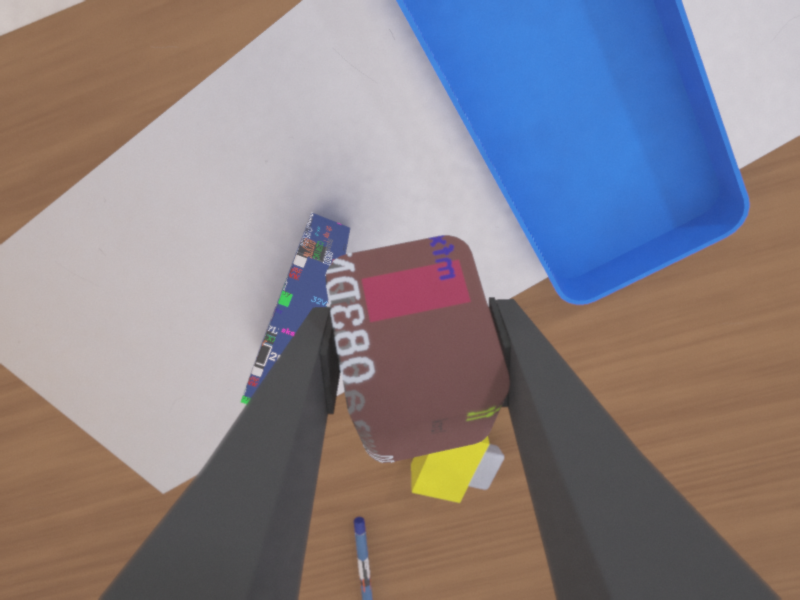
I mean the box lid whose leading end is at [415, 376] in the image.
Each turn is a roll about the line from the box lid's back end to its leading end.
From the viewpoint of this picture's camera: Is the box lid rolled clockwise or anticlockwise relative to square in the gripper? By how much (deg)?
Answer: Anticlockwise, 9.9 degrees
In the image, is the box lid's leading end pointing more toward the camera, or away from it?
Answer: Away
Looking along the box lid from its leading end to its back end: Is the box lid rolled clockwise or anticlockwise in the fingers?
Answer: Clockwise
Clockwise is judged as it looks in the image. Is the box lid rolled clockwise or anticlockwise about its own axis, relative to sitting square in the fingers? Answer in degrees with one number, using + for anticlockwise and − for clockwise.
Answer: 9.9
